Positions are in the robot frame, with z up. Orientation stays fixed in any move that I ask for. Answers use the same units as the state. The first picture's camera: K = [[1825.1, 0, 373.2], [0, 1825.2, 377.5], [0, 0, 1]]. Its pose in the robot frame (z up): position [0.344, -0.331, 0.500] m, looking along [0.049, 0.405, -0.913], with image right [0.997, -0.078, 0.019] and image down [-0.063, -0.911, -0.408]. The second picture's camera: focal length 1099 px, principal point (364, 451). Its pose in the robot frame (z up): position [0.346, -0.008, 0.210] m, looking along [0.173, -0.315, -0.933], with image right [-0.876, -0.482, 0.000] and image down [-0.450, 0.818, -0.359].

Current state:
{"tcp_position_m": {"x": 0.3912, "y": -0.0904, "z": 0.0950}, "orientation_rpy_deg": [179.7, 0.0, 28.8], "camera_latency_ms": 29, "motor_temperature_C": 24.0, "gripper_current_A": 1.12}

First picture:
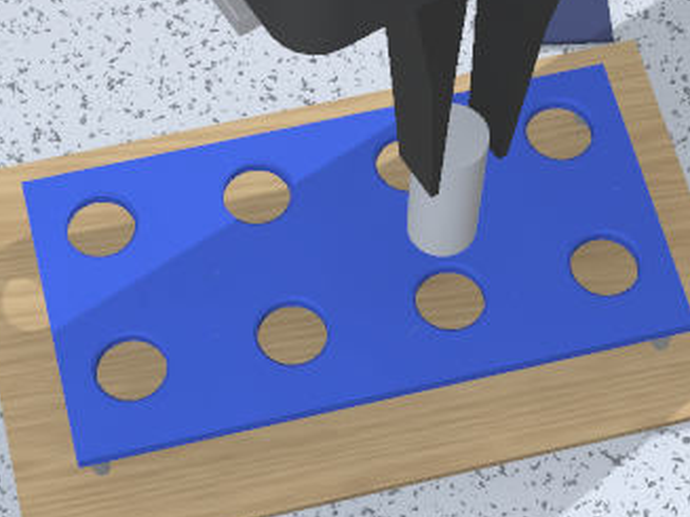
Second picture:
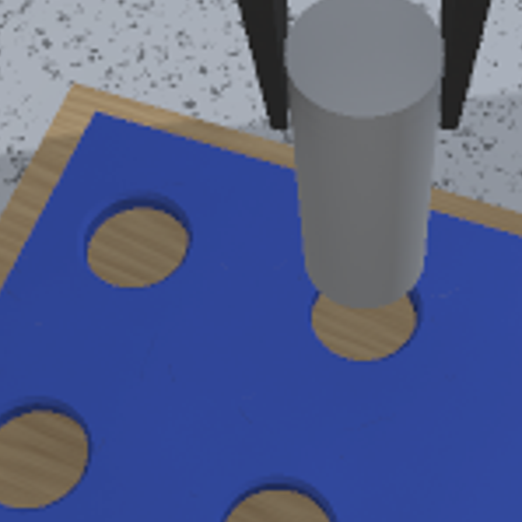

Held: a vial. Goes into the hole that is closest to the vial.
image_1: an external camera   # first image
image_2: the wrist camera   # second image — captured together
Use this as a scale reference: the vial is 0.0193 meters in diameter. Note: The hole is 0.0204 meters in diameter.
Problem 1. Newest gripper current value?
1.12 A
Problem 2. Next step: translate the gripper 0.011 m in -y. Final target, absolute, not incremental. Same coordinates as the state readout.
{"x": 0.3912, "y": -0.1014, "z": 0.0950}
